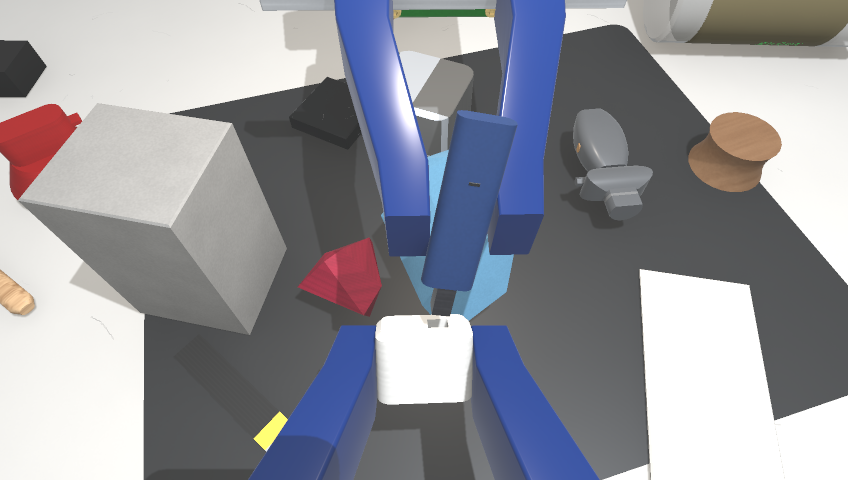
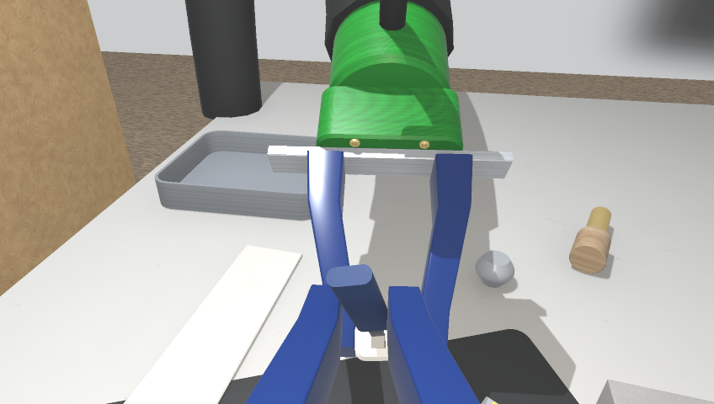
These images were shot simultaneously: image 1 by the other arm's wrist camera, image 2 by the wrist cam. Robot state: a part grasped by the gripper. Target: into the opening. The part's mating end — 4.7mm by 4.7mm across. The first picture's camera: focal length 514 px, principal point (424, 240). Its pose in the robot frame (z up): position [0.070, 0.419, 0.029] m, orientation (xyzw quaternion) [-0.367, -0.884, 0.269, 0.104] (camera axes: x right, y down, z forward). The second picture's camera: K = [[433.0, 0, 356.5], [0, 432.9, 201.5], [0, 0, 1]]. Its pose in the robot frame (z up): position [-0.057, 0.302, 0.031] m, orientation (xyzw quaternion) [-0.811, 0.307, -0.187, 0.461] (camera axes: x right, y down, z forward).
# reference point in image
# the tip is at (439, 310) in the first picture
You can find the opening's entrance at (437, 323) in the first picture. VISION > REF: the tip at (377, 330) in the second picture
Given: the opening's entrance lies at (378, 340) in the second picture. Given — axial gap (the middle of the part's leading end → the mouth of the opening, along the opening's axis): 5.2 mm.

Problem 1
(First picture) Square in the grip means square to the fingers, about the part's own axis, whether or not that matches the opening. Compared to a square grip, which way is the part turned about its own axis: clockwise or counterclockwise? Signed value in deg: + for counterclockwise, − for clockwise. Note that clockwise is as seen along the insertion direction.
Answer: +2
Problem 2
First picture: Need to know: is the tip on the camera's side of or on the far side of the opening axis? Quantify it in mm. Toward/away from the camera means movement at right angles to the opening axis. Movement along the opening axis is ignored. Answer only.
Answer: camera's side, 3.7 mm
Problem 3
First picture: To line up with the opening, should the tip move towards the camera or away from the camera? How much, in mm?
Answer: away, 3.7 mm
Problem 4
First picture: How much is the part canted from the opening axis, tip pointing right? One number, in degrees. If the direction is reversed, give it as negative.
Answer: -11
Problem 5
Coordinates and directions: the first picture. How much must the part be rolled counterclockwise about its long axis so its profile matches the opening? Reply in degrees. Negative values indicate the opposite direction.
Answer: -2
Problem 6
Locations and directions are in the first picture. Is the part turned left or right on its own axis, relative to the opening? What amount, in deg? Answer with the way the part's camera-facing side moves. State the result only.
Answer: right, 2°
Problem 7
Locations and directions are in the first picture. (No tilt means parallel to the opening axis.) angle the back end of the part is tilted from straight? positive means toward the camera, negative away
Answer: +15°
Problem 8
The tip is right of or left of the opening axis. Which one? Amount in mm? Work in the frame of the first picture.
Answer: right, 0.6 mm
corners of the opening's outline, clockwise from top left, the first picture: (426, 319), (447, 318), (448, 327), (428, 327)
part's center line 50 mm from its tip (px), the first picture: (487, 119)
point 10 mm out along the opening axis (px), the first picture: (437, 287)
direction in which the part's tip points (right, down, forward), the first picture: [-0.18, 0.86, 0.49]
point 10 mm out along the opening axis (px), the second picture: (379, 340)
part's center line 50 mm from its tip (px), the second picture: (349, 276)
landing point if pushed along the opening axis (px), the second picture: (377, 330)
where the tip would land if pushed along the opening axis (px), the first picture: (439, 329)
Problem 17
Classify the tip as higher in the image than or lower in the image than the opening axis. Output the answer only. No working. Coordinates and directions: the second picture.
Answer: higher
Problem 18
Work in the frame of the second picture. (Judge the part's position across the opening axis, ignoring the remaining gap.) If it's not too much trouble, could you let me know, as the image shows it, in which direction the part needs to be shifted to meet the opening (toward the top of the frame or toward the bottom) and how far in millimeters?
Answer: Toward the bottom of the frame, 3.7 mm
